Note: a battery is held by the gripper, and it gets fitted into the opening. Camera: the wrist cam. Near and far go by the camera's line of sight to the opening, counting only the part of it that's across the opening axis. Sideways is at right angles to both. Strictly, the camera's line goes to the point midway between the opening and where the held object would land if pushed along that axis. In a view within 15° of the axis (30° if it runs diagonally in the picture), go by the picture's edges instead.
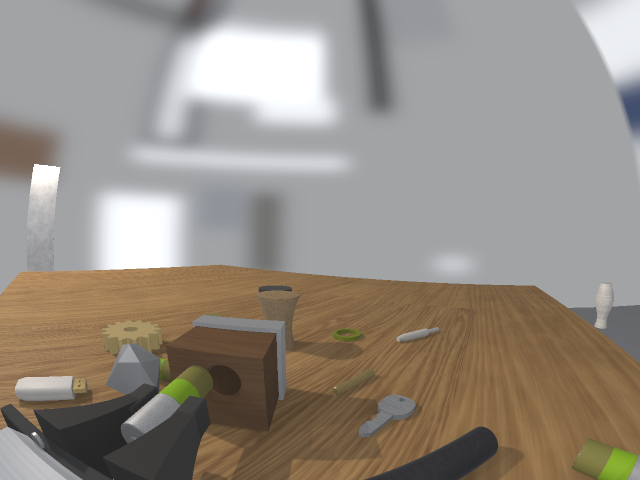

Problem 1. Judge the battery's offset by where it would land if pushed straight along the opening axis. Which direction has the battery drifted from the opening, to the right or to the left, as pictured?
It has drifted to the left.

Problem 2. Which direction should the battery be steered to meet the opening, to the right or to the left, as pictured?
It should be steered to the right.
